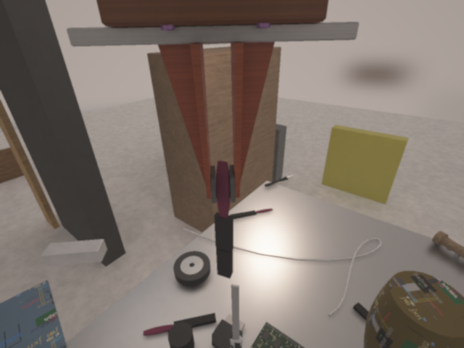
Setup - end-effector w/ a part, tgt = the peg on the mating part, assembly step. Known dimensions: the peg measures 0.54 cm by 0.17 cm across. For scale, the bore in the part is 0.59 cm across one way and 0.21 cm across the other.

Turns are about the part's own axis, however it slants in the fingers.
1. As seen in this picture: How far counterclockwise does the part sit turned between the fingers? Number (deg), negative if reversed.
-23.9

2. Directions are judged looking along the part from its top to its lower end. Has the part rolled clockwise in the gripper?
Yes
